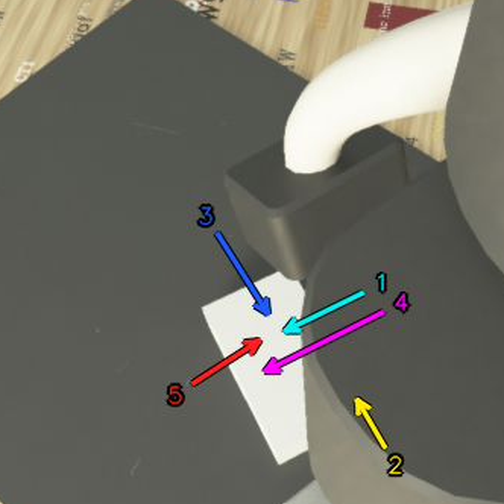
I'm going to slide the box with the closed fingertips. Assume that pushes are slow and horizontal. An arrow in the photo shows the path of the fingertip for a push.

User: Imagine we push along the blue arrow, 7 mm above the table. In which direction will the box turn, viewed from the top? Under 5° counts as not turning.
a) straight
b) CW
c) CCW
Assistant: a
